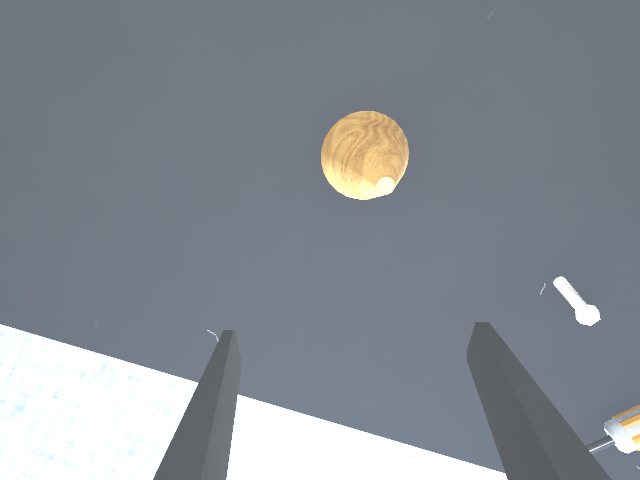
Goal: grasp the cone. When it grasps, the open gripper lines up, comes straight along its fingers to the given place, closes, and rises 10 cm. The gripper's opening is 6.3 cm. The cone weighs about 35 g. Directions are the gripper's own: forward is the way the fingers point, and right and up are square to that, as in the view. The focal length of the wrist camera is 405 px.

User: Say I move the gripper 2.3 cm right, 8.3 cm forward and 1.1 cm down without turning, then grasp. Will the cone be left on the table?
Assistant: Yes.

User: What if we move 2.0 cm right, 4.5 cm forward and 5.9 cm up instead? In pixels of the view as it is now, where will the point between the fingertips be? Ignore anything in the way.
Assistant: [419, 65]

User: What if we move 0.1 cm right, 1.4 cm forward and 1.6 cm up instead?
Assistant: [354, 261]

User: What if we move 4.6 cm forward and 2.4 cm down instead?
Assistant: [341, 288]

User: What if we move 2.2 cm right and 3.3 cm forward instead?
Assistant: [410, 261]
